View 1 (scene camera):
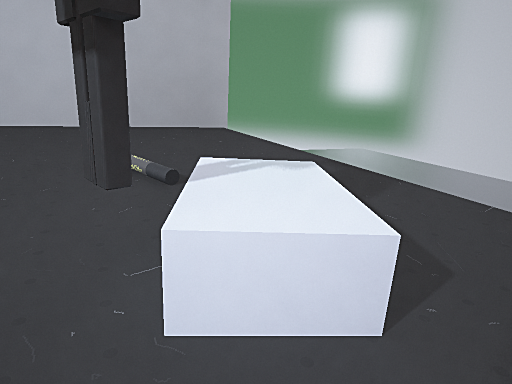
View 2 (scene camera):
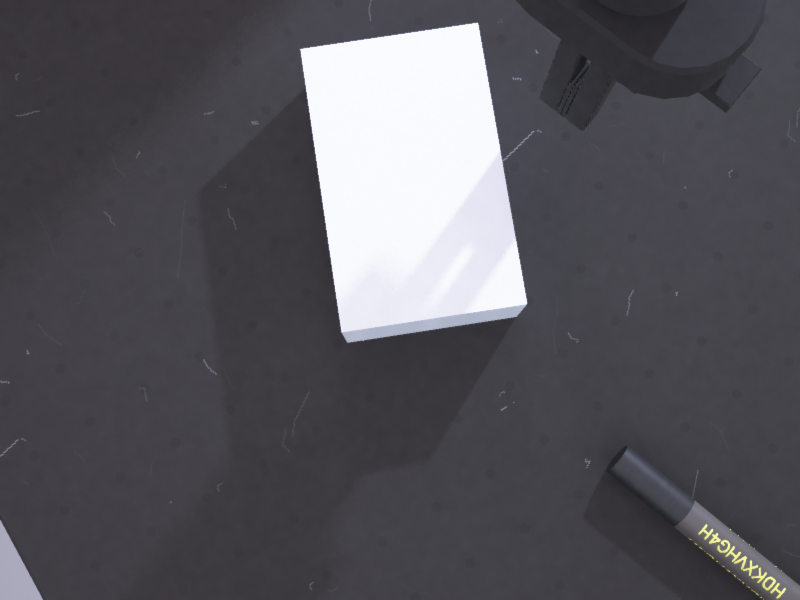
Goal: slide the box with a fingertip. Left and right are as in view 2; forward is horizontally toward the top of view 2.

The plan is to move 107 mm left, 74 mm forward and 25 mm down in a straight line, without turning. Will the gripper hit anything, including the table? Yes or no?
Yes
